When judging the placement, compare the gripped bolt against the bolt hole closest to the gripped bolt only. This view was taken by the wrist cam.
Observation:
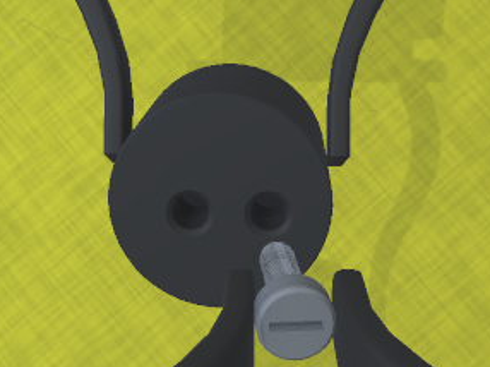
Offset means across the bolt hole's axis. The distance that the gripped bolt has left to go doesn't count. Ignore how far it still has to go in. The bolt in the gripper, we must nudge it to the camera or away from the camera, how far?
To the camera, 4.9 mm.

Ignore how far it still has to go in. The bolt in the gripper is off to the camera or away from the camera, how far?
Away from the camera, 4.9 mm.

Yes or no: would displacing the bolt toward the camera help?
Yes

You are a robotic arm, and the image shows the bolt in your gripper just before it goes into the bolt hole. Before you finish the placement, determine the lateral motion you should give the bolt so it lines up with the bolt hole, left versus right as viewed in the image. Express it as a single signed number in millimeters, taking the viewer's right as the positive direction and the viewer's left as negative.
-2.3 mm

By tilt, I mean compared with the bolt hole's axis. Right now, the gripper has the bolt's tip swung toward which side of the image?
Left

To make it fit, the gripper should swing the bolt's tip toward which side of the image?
Right
